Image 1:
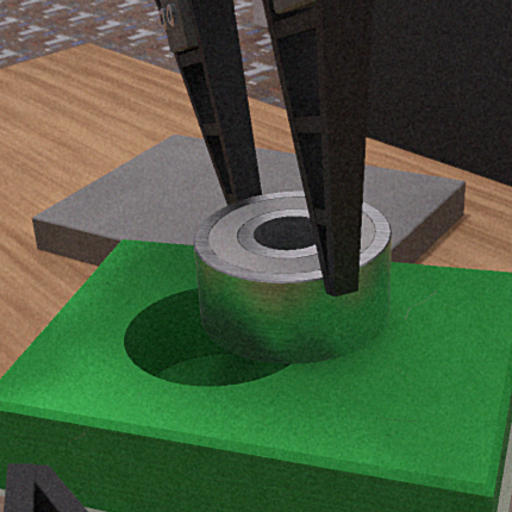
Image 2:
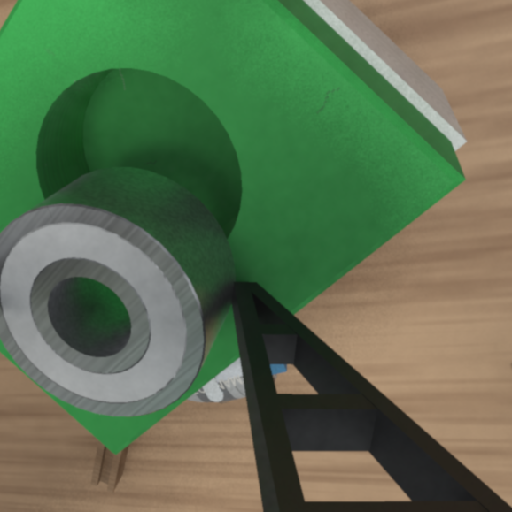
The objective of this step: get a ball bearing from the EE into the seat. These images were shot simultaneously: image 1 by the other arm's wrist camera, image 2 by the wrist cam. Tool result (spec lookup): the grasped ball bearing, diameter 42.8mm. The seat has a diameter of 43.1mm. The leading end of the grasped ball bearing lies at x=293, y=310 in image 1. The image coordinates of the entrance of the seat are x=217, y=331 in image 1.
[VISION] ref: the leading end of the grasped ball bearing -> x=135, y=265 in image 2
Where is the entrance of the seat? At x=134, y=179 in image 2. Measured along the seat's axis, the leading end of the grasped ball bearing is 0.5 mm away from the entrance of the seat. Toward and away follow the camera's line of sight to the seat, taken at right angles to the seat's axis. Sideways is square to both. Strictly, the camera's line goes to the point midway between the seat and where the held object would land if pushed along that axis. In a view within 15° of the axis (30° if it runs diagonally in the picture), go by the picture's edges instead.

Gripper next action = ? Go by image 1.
Move the ball bearing 17.6 mm left and 6.5 mm towards the camera. Then guide it straight in.
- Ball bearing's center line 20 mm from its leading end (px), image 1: x=290, y=234
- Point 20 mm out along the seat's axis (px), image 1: x=210, y=254
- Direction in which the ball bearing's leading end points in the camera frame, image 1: [0.14, 0.84, 0.52]
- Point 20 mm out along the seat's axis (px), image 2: x=86, y=219
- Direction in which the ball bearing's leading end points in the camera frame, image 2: [0.30, -0.35, 0.89]
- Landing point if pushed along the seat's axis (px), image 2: x=136, y=264
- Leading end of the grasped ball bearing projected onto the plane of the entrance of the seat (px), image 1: x=293, y=312

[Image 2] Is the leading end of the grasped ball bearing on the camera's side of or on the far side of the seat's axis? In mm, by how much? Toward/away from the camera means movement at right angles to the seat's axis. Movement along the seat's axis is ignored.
Far side, 14.3 mm

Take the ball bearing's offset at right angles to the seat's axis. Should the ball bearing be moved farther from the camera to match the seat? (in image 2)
No
